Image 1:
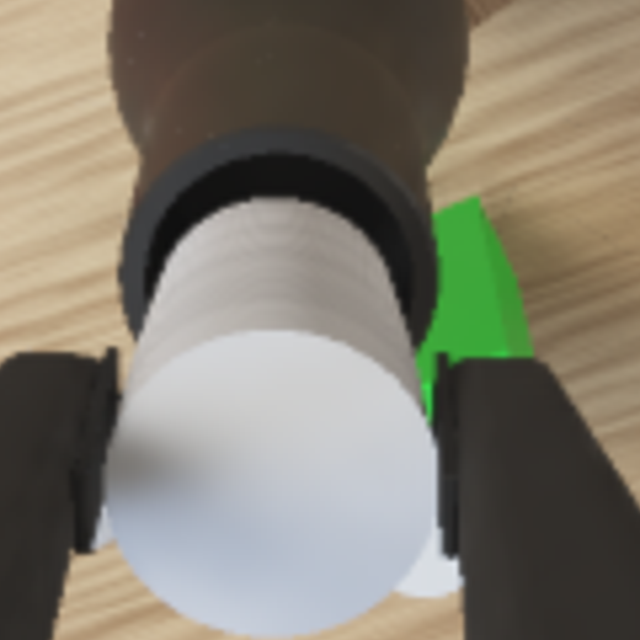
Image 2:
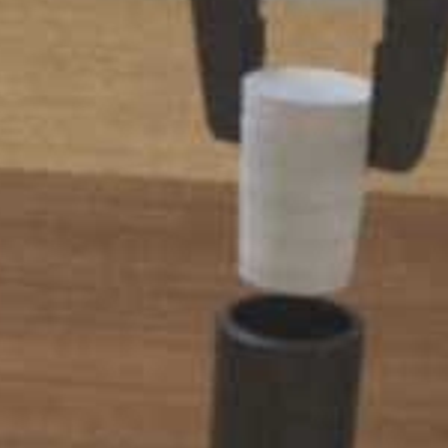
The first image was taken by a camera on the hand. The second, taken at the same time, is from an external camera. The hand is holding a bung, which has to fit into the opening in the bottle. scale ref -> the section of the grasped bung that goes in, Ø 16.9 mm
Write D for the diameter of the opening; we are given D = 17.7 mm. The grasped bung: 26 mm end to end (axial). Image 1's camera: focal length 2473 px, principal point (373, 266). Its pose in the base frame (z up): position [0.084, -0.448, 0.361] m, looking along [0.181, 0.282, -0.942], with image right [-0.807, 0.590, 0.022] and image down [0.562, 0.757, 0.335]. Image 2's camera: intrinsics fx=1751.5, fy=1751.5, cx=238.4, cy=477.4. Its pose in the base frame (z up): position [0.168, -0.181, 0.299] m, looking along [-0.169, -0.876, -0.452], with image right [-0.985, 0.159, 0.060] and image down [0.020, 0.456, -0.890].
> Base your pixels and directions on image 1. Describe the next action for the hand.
It's lined up and straight, so guide it straight in.
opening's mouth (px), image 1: (279, 281)
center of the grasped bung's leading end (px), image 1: (275, 312)
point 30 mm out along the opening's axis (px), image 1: (271, 469)
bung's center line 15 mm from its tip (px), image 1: (274, 403)
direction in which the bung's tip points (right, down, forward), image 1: [-0.03, -0.33, 0.94]
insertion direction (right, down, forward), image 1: [-0.02, -0.33, 0.94]
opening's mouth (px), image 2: (291, 317)
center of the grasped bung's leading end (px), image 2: (294, 274)
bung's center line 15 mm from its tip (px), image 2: (304, 169)
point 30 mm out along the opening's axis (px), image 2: (308, 106)
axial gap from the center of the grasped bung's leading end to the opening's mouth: 6.4 mm
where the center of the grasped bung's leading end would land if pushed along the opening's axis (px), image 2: (291, 316)
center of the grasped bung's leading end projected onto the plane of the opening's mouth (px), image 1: (277, 278)
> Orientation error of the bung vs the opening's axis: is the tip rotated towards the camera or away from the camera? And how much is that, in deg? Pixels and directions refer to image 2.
0 degrees
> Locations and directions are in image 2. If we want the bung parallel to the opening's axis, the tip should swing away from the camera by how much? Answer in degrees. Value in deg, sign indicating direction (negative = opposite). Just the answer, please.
0
